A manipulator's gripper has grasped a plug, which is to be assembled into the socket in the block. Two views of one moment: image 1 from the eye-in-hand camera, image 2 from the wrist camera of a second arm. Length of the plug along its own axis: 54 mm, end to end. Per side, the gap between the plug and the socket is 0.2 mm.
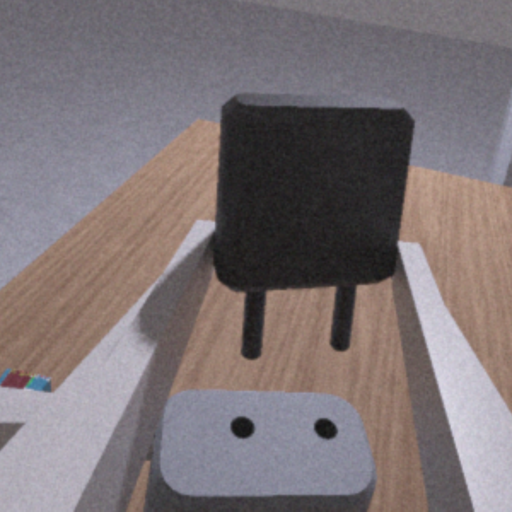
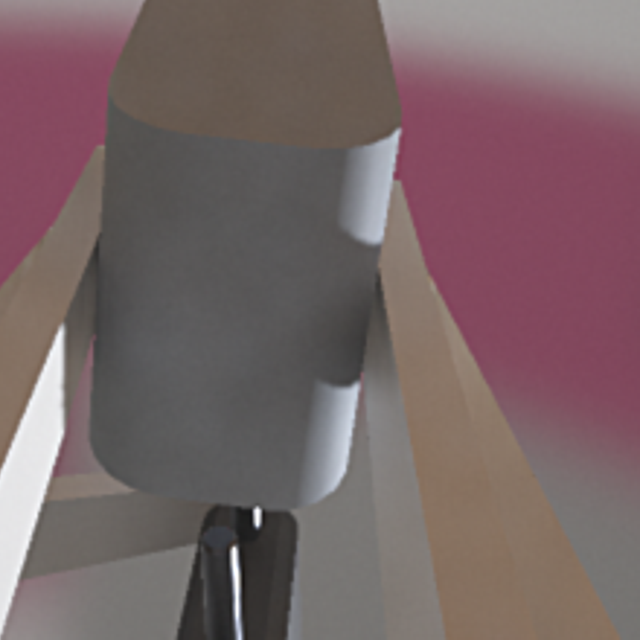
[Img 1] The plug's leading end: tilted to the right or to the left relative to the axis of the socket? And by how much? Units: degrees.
right, 7.5°

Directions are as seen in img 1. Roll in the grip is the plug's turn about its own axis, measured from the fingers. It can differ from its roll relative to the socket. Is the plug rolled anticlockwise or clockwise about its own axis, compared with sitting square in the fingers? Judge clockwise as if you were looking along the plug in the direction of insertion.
anticlockwise

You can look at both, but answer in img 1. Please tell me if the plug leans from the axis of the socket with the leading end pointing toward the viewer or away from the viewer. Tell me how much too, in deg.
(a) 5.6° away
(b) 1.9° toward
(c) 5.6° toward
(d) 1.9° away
c

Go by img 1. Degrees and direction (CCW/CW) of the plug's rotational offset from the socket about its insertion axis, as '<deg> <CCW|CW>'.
4.7 CCW

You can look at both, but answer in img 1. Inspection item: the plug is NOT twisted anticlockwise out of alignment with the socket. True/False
False

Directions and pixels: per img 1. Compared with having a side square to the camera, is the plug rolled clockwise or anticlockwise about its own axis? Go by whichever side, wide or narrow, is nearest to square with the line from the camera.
anticlockwise

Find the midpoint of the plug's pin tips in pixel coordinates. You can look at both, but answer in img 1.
[296, 350]

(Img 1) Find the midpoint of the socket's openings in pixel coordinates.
[284, 428]

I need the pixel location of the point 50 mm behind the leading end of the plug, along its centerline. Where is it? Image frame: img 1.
[318, 118]

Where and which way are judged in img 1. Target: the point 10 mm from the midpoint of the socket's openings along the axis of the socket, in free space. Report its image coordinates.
[293, 394]

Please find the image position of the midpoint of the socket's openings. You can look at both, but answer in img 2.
[252, 320]

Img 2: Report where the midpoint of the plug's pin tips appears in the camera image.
[230, 477]

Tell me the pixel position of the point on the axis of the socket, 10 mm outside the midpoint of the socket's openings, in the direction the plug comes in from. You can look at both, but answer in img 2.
[245, 386]

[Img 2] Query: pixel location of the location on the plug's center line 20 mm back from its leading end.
[236, 607]

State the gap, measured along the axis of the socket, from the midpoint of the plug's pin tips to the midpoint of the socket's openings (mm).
23 mm

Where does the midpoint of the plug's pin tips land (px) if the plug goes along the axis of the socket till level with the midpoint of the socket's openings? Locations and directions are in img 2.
[247, 331]

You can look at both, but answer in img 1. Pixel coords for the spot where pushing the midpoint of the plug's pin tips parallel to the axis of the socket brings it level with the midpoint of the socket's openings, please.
[276, 429]
